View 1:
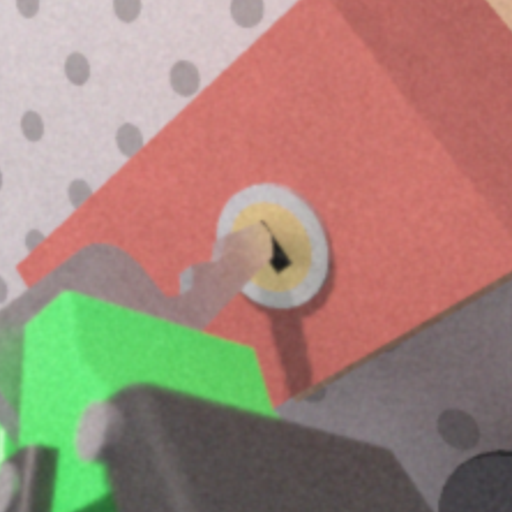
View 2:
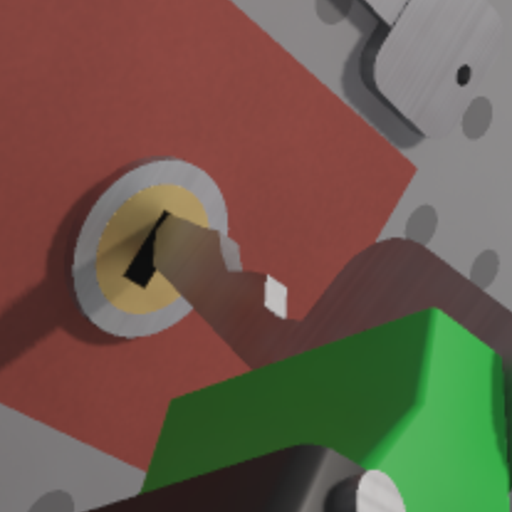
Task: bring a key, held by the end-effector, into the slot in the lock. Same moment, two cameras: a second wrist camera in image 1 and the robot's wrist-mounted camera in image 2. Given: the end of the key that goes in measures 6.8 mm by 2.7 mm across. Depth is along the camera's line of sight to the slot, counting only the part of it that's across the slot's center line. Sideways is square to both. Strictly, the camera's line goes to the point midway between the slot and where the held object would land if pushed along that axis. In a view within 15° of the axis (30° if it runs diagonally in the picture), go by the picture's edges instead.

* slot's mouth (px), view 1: (270, 247)
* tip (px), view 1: (259, 232)
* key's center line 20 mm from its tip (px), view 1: (188, 302)
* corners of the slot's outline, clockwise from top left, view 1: (247, 230), (262, 219), (293, 263), (277, 274)
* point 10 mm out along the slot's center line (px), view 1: (232, 266)
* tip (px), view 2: (172, 229)
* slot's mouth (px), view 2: (154, 249)
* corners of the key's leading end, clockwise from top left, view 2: (169, 214), (188, 227), (175, 244), (156, 231)
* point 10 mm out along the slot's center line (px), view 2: (217, 283)
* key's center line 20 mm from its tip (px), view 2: (273, 328)
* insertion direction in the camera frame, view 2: [-0.68, -0.21, 0.70]
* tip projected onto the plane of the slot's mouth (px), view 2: (169, 228)
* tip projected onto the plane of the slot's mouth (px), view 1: (261, 231)

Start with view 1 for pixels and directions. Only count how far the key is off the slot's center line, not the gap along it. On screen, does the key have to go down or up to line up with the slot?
Down

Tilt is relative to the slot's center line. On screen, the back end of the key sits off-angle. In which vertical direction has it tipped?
Down

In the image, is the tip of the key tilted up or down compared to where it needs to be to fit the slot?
up

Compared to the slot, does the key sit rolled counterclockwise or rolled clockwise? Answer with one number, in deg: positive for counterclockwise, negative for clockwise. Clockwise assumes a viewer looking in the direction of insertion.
0

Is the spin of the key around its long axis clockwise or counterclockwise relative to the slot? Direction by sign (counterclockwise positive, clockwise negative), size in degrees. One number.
0
